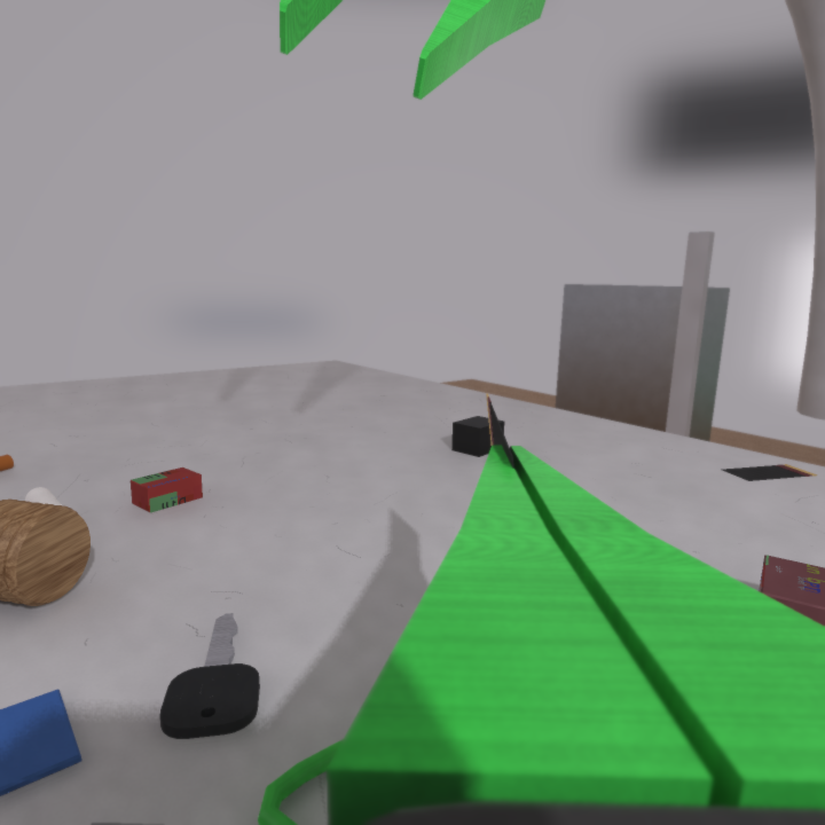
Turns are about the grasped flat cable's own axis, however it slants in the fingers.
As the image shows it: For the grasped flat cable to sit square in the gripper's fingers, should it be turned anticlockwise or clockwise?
Clockwise
